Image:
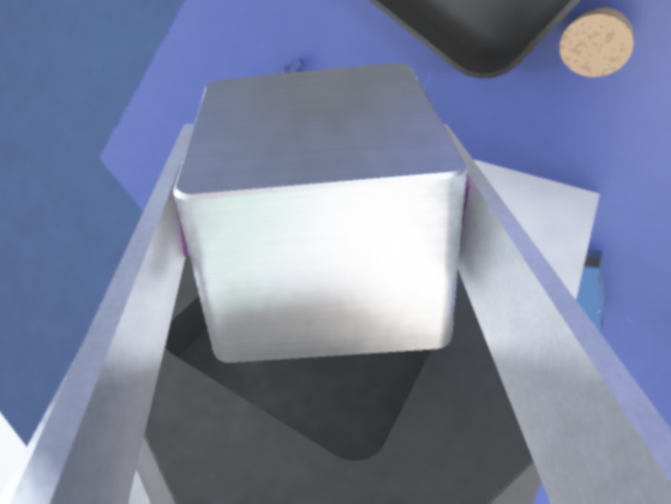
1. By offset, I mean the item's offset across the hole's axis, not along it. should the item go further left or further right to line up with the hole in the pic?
further left
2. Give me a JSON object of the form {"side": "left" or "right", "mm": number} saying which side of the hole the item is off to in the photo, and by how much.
{"side": "right", "mm": 2}
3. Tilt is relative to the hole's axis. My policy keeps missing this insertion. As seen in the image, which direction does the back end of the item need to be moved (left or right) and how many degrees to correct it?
Right, 6 degrees
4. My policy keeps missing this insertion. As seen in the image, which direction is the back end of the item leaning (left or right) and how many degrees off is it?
Left, 6 degrees
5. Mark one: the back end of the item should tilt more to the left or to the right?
right
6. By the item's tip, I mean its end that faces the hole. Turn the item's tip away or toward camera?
toward
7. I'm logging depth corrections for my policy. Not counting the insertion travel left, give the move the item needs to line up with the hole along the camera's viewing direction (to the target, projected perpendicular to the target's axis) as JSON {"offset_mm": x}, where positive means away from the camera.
{"offset_mm": -4}
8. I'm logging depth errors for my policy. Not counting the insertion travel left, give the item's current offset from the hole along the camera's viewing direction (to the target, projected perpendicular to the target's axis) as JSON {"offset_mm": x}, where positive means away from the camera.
{"offset_mm": 4}
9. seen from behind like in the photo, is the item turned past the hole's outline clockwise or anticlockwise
anticlockwise
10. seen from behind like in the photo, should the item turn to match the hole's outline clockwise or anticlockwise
clockwise
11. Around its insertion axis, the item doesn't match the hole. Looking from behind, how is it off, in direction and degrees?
Counter-clockwise by 33°
